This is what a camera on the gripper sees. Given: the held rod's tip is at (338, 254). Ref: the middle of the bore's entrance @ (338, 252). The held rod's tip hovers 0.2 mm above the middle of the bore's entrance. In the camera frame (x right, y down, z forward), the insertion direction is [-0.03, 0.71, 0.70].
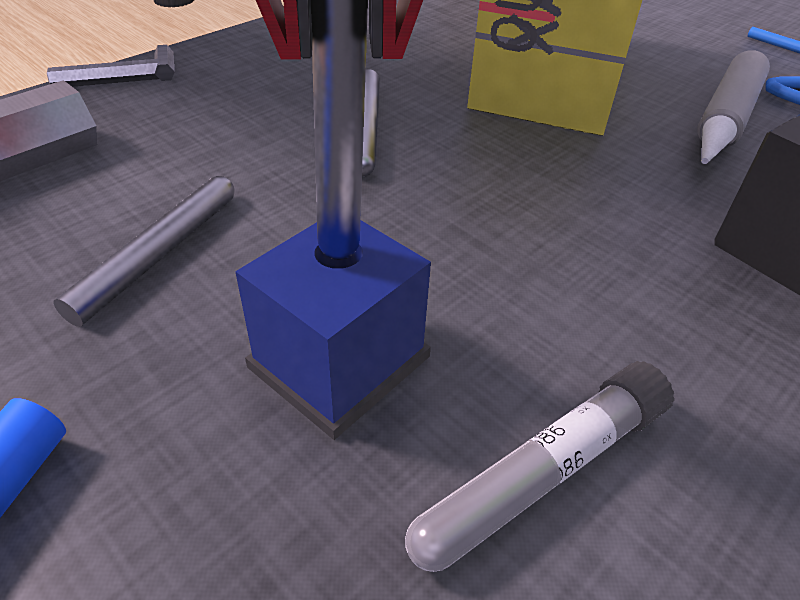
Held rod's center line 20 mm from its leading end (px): (338, 162)

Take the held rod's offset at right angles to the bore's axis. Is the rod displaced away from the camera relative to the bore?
No
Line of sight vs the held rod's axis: 49 deg
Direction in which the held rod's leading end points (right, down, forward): [-0.07, 0.71, 0.70]
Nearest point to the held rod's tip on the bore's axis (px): (338, 251)

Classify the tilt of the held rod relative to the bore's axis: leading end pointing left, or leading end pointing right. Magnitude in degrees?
2 deg left
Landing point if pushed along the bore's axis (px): (338, 255)
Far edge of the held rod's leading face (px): (338, 248)
